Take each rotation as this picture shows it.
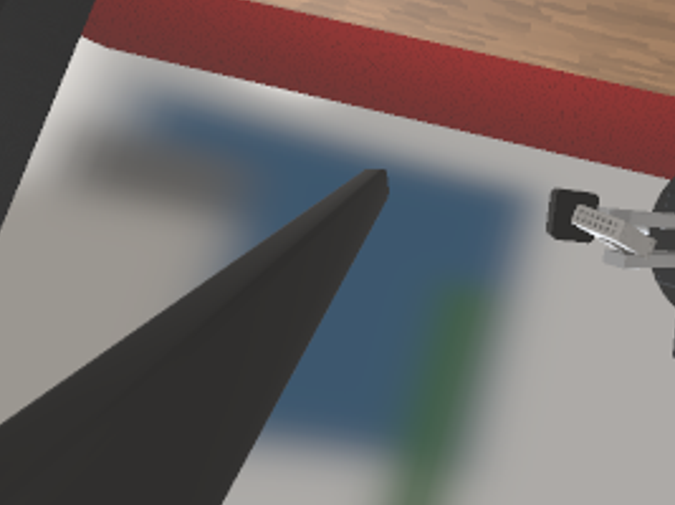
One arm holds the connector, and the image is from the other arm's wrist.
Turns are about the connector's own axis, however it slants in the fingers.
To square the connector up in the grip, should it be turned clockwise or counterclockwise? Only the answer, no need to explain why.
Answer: Counterclockwise
